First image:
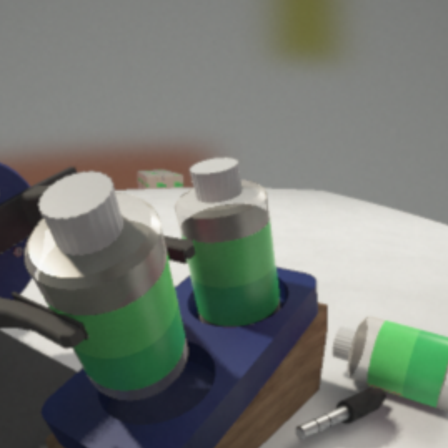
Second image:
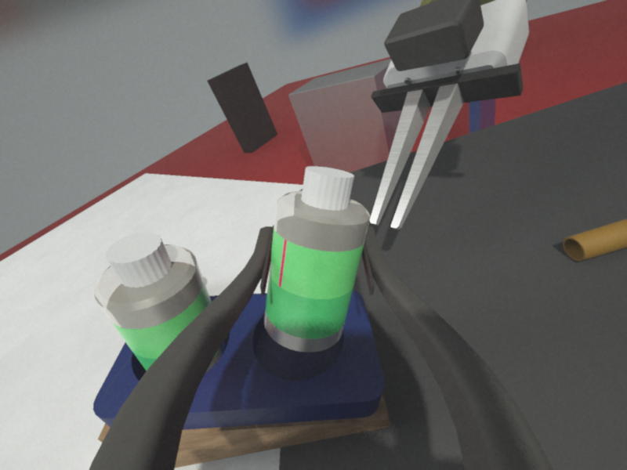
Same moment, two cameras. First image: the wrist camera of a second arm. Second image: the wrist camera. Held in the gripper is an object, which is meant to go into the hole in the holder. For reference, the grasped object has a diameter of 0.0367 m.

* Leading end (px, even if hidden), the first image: (136, 357)
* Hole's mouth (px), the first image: (155, 377)
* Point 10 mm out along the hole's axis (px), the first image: (148, 358)
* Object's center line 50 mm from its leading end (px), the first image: (99, 258)
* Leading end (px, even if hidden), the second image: (303, 325)
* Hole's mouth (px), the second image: (298, 334)
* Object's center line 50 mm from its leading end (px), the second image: (320, 227)
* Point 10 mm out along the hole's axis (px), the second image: (297, 322)
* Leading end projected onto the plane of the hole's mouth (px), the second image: (304, 339)
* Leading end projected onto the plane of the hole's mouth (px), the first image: (145, 380)

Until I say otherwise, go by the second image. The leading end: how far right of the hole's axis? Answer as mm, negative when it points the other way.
3

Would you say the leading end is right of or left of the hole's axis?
Right

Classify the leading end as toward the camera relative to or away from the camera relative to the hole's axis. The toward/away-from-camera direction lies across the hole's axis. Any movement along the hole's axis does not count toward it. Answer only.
Toward

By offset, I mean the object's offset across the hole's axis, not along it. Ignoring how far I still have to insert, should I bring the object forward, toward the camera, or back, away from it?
I should bring it back.

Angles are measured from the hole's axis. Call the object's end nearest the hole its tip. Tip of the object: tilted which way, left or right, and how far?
11° to the left

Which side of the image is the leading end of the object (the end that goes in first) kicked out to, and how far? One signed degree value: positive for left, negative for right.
11°

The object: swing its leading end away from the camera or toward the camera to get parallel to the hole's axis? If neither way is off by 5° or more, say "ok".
Away
